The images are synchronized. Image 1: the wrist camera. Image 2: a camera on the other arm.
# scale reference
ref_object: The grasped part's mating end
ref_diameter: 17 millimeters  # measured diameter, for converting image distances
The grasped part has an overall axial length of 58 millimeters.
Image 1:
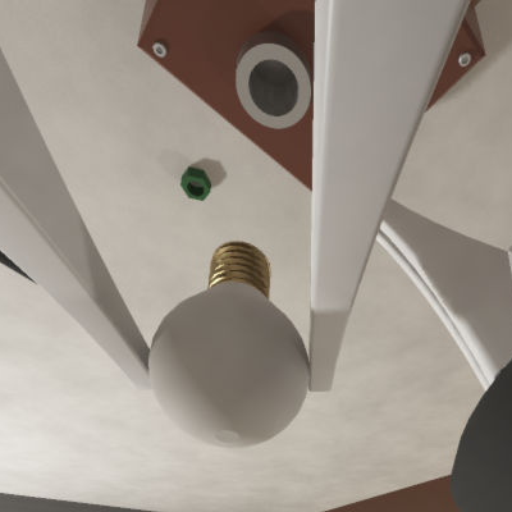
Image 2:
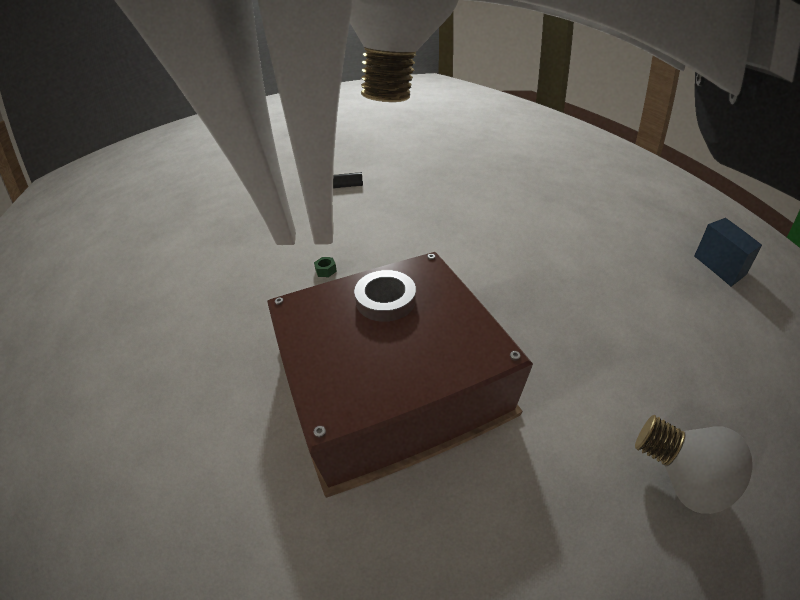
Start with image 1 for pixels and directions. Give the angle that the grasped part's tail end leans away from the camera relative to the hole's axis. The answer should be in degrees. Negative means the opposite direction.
-9
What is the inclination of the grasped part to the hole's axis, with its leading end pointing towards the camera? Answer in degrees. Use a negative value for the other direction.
-9
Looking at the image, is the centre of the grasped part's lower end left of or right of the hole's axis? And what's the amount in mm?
left, 8.2 mm
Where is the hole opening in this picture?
(273, 89)
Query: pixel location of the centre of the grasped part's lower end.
(241, 265)
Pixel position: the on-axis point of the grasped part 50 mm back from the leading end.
(229, 408)
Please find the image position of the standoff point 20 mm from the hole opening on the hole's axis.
(273, 128)
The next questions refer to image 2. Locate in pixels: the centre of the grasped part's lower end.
(385, 95)
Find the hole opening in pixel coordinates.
(385, 289)
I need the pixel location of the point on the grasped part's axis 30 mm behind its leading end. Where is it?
(394, 9)
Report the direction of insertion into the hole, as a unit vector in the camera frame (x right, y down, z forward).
[0.03, 0.74, 0.68]
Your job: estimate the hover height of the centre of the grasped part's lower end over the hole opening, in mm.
78.1 mm
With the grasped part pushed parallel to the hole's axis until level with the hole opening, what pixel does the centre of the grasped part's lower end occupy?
(393, 277)
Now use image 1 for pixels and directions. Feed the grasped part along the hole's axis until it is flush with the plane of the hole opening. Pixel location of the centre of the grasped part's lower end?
(249, 89)
